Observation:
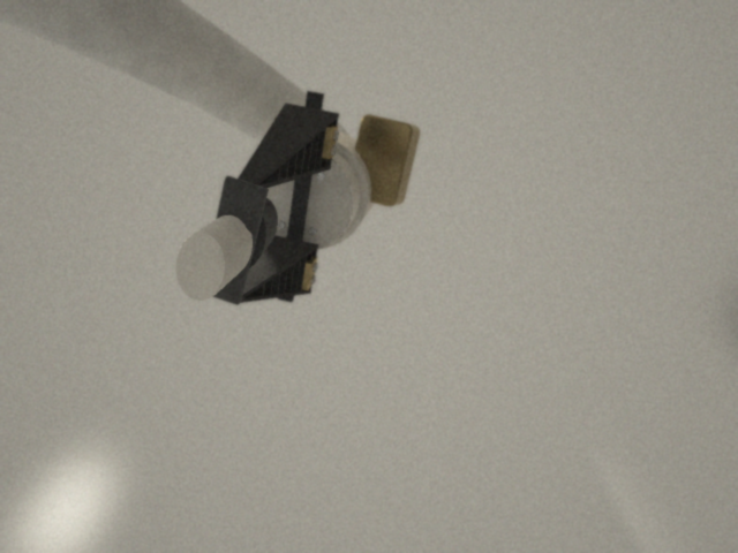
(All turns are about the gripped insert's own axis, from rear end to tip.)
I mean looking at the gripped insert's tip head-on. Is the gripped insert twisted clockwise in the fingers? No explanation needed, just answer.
Yes
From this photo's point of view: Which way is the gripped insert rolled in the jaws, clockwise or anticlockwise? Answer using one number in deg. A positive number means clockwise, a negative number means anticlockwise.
7
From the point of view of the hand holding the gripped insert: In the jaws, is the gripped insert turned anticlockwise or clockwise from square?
Anticlockwise
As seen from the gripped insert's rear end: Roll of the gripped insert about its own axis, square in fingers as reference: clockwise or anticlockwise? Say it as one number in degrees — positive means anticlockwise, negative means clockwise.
7
